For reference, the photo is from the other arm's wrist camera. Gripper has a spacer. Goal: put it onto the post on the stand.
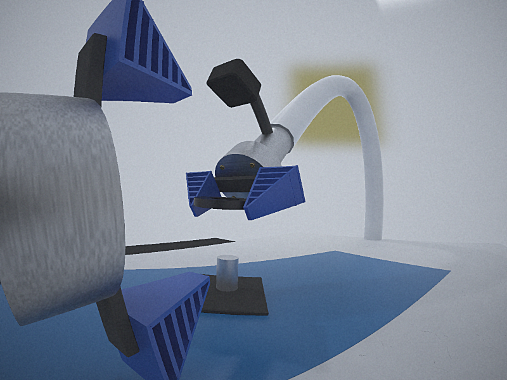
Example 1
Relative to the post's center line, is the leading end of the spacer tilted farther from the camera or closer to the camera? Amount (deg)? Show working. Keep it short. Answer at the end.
If it were straight, the spacer would be seen about 88° from end-on
It's seen about 85° from end-on
Its top leans 88 - 85 = 3° closer to the camera, so its leading end points farther from the camera
Final answer: 3° farther
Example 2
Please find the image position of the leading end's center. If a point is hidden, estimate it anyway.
(224, 206)
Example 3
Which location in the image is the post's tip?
(227, 257)
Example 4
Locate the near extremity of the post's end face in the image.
(227, 259)
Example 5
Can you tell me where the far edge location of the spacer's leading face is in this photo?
(224, 204)
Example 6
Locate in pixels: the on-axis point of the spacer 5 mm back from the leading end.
(224, 200)
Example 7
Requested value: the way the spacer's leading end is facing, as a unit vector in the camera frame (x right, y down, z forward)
[-0.05, 1.00, 0.02]
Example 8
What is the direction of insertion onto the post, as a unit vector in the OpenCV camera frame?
[-0.04, 1.00, -0.04]
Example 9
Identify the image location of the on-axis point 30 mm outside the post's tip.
(228, 223)
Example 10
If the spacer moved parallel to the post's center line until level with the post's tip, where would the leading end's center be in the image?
(222, 256)
